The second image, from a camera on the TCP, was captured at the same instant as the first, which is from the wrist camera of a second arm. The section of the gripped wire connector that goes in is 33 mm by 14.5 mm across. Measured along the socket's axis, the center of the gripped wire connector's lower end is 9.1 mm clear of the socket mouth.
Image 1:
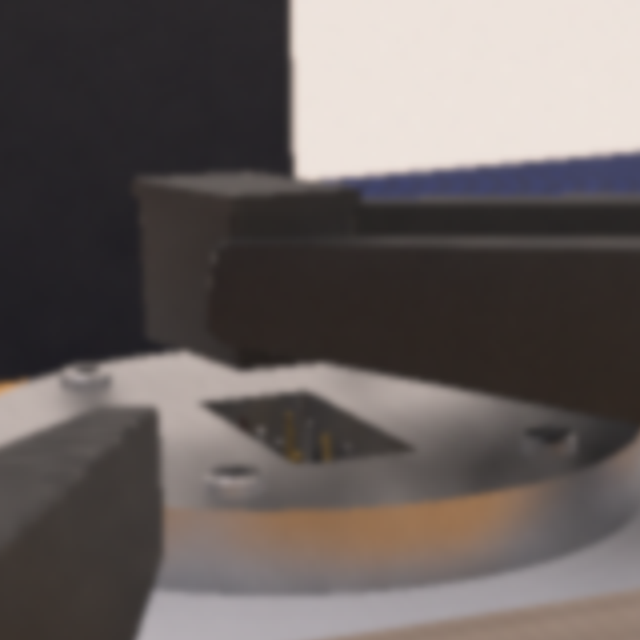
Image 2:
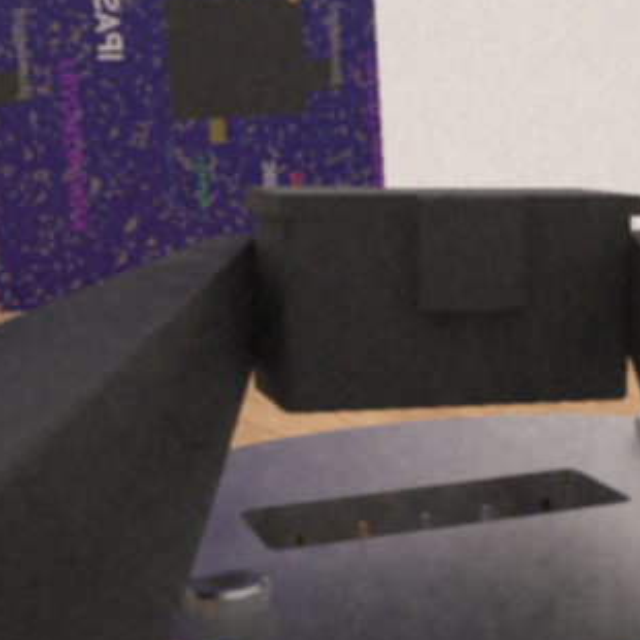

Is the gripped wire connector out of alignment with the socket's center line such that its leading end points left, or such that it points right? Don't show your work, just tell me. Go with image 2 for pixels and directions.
Left

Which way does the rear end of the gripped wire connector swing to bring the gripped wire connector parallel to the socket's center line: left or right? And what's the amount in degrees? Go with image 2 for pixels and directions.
Left, 3.9°

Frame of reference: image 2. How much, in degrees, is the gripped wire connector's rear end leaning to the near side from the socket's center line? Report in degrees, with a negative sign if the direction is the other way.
-0.8

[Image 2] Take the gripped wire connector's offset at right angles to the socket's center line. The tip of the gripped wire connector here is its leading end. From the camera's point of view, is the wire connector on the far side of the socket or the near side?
The far side

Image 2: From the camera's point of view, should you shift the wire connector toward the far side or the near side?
The near side

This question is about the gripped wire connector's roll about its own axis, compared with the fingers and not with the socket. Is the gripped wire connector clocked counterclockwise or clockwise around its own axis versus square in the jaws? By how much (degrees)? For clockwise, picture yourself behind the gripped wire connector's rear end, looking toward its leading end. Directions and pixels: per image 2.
Counterclockwise, 18.1°

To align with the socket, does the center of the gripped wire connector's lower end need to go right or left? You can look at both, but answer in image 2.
Left

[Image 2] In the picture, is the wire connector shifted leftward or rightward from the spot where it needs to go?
It's shifted rightward.
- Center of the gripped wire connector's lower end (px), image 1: (247,349)
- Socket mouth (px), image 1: (302,425)
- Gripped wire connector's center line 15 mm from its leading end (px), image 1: (242,219)
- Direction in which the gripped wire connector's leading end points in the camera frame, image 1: [0.03, 0.99, 0.17]
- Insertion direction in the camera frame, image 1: [0.01, 0.97, 0.23]
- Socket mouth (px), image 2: (434,506)
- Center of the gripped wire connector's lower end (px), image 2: (439,394)
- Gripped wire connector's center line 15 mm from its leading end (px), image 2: (442,235)
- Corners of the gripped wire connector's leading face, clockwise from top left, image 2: (250,388), (571,376), (632,400), (284,415)
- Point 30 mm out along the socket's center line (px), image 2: (417,175)
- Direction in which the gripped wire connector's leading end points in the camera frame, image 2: [-0.02, 1.00, 0.07]
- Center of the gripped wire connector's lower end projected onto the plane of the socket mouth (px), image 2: (444,489)
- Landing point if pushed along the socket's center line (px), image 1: (249,425)
